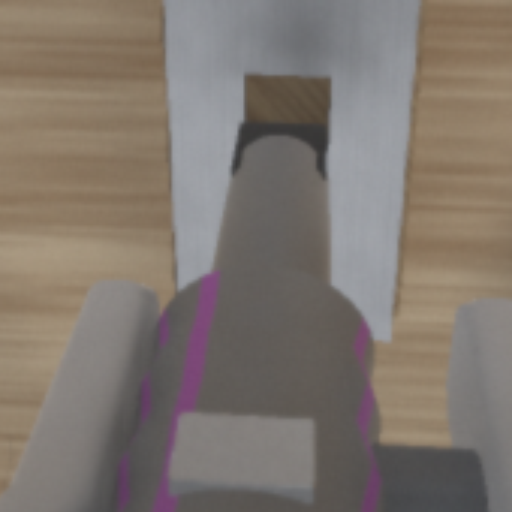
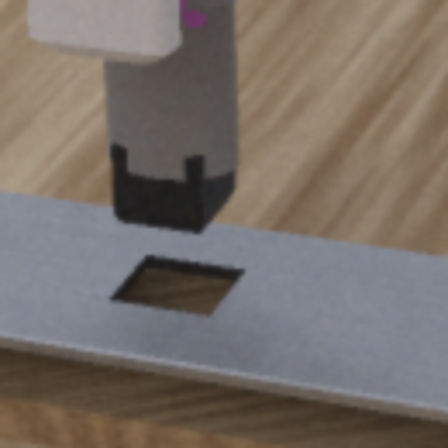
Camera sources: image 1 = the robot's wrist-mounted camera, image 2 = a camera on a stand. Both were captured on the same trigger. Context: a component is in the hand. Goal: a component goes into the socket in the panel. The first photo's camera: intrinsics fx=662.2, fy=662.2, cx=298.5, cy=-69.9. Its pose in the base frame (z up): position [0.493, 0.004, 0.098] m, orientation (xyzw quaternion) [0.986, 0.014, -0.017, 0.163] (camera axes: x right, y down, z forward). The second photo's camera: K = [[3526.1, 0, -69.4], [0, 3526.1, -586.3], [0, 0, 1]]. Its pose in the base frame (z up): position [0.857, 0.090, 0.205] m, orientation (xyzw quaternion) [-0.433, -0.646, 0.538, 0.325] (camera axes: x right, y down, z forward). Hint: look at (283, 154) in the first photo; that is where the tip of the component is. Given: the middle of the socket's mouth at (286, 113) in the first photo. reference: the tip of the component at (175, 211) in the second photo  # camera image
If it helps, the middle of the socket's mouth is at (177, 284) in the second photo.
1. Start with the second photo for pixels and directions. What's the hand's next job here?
It's lined up and straight, so slide it straight in.

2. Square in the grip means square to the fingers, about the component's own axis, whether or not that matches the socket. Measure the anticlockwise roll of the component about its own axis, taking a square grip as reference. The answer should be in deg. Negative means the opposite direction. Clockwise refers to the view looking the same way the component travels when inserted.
0.0
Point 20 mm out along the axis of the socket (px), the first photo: (277, 209)
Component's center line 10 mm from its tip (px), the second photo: (172, 133)
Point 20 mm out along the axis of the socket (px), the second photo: (172, 130)
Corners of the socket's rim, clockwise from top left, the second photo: (146, 254), (246, 269), (210, 316), (107, 300)
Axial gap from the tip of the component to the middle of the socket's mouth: 10 mm
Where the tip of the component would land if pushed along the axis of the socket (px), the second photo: (177, 284)
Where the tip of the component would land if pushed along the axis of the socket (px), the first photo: (286, 113)

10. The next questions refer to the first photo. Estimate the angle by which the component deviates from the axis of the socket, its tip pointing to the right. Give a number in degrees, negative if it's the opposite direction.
0.0
